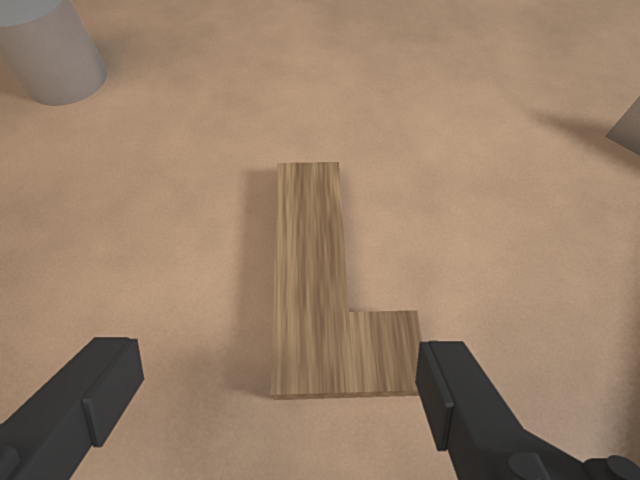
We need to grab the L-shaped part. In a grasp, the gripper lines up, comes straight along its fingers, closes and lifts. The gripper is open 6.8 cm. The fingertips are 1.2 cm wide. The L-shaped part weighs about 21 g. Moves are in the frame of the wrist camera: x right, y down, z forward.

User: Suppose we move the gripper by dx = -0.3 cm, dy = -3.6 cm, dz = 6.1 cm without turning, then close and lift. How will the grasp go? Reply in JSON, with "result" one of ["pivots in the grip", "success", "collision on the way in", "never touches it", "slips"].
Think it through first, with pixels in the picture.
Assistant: Open fingertips: (202, 223) and (372, 225)
Their height above the table: 0.9 cm
Way in: clear.
The fingers overlap it by 1.0 cm from their tips.
Width at the pads: 2.8 cm
Once gripped, the pads press on it about 10° from head-on.
Weight: about 21 g
Center of mass: (324, 282)
The pads can hold that.
Answer: {"result": "success"}
